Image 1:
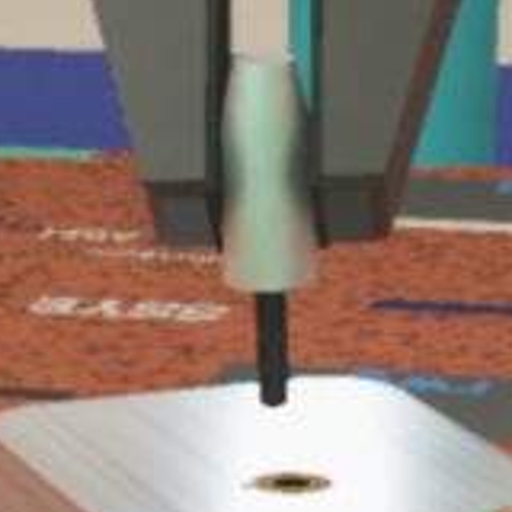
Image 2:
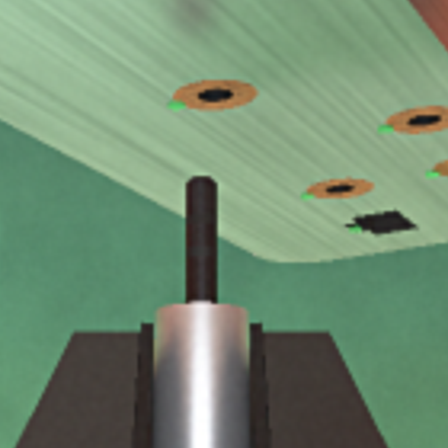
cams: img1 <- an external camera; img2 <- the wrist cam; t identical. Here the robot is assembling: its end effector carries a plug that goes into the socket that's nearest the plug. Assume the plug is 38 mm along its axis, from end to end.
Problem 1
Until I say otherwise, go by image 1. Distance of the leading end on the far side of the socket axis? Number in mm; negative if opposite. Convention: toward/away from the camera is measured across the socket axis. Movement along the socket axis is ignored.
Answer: -1.2

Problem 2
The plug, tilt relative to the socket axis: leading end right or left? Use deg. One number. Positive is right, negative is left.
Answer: 3

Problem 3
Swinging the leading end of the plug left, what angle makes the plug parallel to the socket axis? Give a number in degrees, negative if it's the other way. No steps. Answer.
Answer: 3

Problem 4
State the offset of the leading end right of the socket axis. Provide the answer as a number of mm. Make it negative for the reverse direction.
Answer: -2.1

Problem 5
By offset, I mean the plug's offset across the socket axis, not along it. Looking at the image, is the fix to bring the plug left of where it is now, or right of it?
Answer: The fix is to bring it right.

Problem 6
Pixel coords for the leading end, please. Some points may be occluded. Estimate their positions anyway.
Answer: [273, 406]

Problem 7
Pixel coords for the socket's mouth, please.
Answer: [291, 483]

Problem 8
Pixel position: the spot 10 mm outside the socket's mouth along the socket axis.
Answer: [293, 394]

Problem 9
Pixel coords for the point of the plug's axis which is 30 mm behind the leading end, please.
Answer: [266, 131]

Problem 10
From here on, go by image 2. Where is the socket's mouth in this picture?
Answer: [215, 95]

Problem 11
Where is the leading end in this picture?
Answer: [201, 178]

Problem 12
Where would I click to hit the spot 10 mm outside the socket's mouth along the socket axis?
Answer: [220, 182]

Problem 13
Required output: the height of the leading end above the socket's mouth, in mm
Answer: 9.0 mm

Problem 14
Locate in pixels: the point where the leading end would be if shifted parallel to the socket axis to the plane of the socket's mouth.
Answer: [197, 100]

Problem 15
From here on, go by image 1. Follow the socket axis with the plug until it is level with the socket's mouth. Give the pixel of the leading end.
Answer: [272, 486]

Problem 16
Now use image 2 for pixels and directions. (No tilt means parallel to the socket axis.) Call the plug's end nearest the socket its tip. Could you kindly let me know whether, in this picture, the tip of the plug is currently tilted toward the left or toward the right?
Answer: The tip is tilted toward the right.
